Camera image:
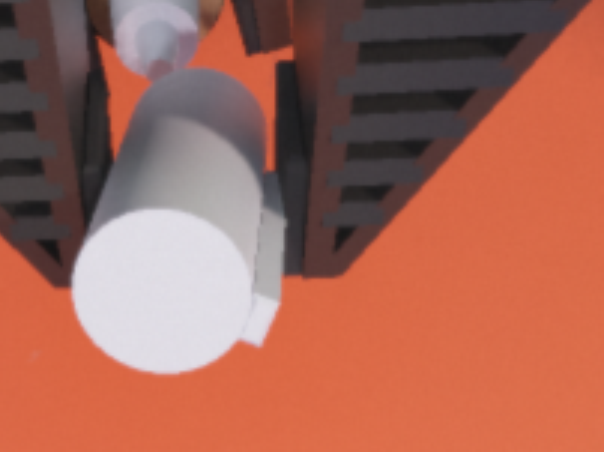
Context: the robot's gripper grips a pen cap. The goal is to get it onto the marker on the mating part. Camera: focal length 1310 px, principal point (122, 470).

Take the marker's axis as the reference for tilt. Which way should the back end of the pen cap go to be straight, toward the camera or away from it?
Away from the camera, by 17°.
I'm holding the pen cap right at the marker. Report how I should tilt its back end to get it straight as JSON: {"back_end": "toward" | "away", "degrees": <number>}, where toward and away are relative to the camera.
{"back_end": "away", "degrees": 17}
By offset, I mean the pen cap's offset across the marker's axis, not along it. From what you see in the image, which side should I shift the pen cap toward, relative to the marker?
The left
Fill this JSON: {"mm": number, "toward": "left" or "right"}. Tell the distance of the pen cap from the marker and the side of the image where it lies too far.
{"mm": 3.9, "toward": "right"}
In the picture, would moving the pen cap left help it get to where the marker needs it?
Yes
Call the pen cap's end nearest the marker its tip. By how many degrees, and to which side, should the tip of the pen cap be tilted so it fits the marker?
7° to the left
